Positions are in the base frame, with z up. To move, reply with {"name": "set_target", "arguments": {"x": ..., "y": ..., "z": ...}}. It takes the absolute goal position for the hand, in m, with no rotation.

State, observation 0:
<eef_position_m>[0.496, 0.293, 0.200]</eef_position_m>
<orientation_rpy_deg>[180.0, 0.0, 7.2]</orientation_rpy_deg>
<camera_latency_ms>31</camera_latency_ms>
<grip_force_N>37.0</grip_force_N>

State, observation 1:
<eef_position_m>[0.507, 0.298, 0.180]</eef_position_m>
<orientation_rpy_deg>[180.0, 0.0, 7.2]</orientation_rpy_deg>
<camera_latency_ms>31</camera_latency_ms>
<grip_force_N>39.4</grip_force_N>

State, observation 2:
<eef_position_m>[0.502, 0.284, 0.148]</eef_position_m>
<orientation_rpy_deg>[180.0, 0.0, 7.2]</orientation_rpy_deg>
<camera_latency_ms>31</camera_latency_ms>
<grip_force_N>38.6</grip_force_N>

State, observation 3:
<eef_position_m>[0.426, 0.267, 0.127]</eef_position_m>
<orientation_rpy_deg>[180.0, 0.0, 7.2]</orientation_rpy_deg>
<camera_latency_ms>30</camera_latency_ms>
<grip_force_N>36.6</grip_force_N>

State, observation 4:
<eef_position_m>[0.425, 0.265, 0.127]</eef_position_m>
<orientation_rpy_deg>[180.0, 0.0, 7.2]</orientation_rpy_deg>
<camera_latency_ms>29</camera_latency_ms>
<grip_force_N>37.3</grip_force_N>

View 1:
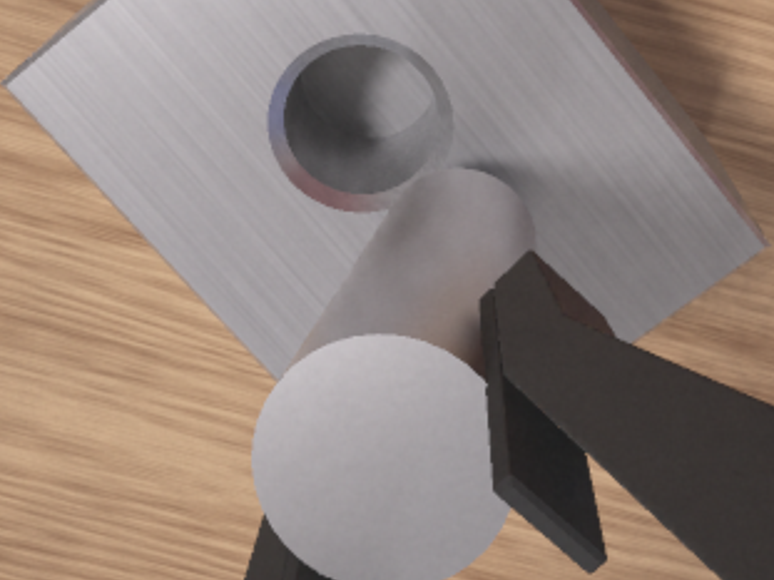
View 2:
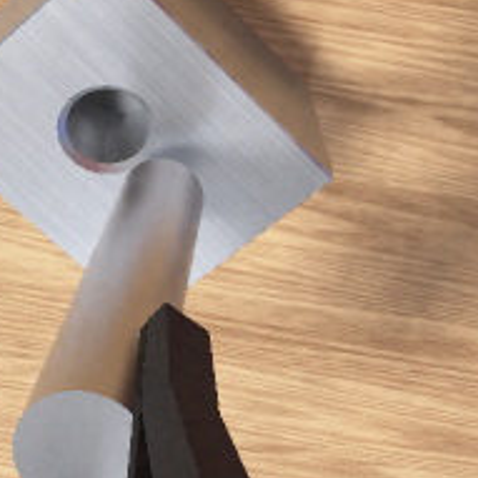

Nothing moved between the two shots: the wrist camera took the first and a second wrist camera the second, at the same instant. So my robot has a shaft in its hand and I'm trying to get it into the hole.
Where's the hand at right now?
[0.425, 0.265, 0.127]
